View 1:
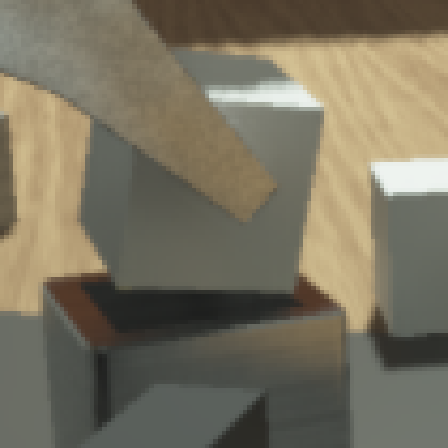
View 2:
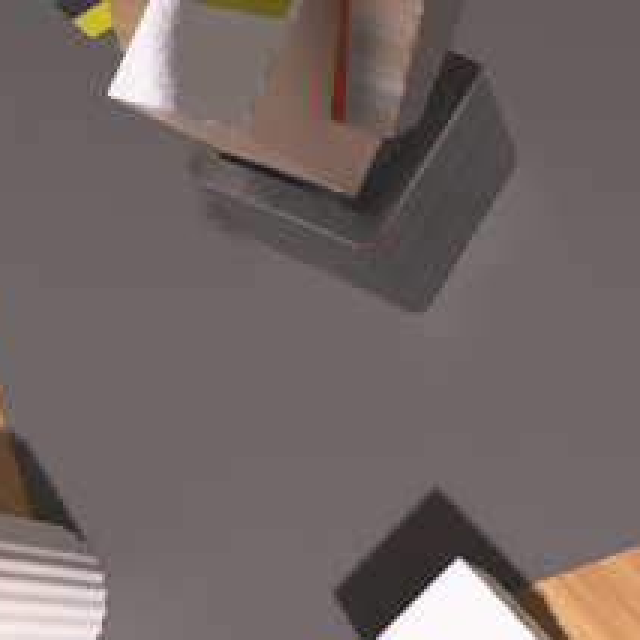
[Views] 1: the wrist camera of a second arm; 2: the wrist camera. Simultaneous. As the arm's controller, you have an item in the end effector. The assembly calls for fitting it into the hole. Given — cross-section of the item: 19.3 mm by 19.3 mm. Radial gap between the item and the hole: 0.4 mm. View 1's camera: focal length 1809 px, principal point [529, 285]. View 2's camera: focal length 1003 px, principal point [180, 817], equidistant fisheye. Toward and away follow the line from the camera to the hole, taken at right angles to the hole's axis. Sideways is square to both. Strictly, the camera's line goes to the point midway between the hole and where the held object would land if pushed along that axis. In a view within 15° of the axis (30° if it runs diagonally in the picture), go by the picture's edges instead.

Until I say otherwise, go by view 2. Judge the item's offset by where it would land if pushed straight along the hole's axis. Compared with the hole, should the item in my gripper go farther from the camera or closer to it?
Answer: It should go farther from the camera.
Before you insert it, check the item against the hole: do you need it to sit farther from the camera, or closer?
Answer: Farther
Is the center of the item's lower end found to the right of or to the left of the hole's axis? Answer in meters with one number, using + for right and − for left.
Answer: +0.0005
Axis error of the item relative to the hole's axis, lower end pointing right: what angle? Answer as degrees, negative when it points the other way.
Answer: +13
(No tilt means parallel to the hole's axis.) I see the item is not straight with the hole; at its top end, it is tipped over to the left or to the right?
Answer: It is tipped to the left.
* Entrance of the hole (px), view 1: [188, 294]
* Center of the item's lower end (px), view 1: [183, 257]
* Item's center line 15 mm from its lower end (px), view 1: [203, 127]
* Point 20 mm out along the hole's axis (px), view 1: [175, 114]
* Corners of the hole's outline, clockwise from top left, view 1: [77, 283], [250, 260], [305, 306], [117, 333]
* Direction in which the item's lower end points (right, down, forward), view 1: [-0.20, 0.92, 0.32]
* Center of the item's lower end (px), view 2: [322, 102]
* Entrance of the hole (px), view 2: [328, 115]
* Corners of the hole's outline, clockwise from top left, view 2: [299, 30], [443, 77], [358, 213], [218, 157]
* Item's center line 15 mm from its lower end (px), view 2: [243, 50]
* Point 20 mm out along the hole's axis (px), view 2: [258, 25]
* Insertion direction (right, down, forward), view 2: [0.46, -0.13, 0.88]
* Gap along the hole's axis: 0.0039 m
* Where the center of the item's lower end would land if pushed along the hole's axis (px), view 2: [334, 118]
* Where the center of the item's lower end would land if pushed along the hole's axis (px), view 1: [186, 292]
